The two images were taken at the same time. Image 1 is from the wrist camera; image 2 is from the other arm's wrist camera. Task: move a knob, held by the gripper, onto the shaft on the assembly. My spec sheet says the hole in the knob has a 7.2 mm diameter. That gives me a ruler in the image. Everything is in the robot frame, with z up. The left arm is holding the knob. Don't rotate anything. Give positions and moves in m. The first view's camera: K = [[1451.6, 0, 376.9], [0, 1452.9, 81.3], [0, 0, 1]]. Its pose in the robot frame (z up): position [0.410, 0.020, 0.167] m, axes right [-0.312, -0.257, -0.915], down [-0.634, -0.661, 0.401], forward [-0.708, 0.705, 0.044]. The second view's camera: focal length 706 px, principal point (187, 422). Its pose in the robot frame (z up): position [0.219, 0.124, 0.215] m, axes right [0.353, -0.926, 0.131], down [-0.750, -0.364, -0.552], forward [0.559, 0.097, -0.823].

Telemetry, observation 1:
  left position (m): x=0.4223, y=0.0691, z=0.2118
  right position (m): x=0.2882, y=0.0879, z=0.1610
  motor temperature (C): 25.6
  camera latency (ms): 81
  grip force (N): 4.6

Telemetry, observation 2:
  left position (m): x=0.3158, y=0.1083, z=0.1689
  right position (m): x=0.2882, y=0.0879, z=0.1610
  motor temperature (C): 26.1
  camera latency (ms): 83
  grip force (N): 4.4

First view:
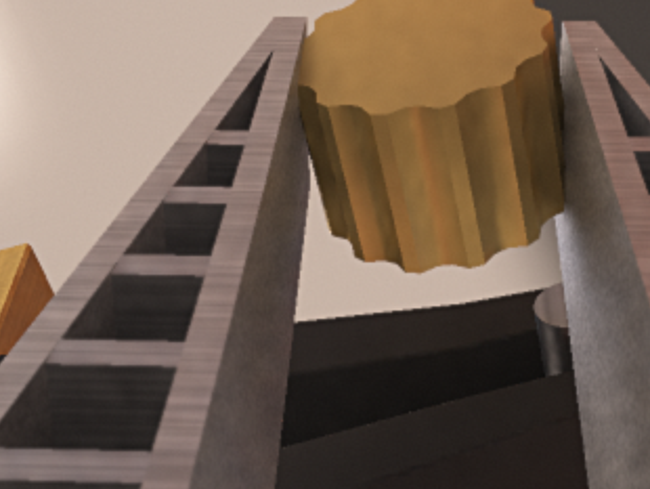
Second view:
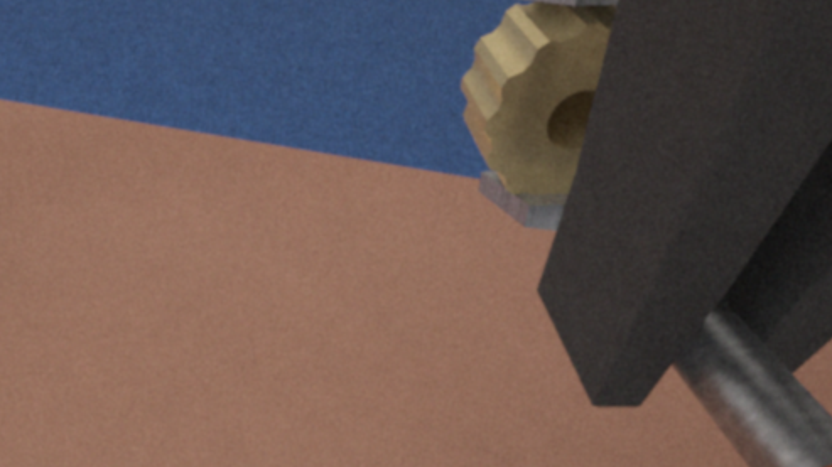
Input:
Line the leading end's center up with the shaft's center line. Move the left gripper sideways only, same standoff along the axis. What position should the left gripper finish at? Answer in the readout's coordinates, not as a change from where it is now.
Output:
x=0.3156, y=0.1036, z=0.1606
